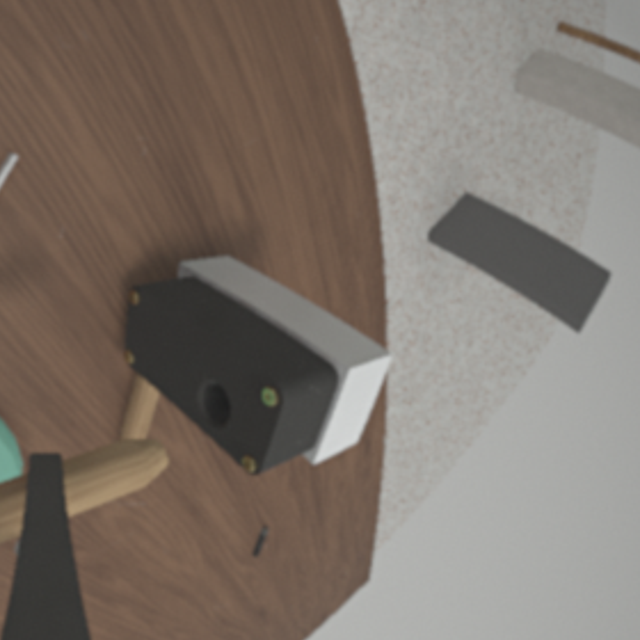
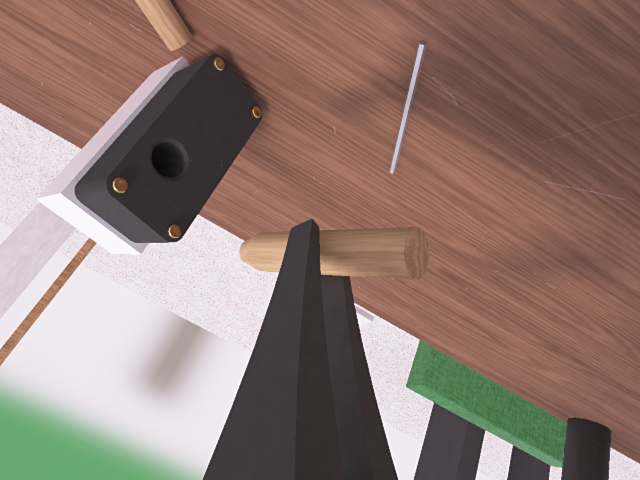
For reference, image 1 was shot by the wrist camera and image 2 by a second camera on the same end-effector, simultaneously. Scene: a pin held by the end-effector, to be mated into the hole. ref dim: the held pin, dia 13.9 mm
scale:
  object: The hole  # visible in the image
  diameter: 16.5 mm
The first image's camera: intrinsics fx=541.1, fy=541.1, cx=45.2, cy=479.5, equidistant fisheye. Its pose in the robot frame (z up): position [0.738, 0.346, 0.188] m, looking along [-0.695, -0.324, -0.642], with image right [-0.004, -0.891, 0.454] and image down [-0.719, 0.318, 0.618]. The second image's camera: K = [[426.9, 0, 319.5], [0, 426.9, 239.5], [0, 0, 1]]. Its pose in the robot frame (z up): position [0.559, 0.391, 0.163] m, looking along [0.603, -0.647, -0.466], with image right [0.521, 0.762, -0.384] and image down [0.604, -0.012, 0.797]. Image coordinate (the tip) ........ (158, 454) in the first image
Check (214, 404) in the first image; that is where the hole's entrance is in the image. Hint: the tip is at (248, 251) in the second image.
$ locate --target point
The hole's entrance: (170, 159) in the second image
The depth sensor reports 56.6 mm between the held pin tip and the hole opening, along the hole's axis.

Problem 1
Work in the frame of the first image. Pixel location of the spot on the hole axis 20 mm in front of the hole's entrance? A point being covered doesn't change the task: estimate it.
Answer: (174, 417)

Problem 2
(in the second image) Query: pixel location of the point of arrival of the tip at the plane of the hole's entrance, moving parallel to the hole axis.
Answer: (166, 250)

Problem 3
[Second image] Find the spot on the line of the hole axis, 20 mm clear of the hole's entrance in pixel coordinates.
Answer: (195, 153)

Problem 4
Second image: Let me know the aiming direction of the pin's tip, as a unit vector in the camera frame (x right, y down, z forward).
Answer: [-0.76, 0.01, 0.65]

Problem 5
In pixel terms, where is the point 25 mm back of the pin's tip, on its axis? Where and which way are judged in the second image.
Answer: (297, 252)

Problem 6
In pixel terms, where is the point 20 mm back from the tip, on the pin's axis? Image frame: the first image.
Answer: (95, 477)

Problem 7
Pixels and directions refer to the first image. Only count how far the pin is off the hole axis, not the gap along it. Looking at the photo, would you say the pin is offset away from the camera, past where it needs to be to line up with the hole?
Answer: No

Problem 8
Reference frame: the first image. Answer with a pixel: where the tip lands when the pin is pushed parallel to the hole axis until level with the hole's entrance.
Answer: (292, 403)
